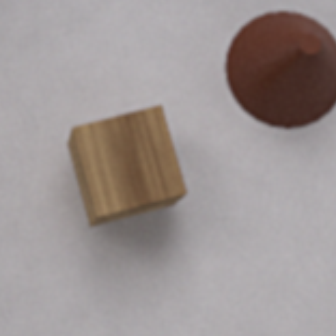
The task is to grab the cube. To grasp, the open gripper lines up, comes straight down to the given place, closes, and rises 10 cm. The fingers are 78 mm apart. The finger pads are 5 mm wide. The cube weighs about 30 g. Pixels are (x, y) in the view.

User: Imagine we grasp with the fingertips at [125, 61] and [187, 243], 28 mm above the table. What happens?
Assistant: It's held firmly, and lifts cleanly.
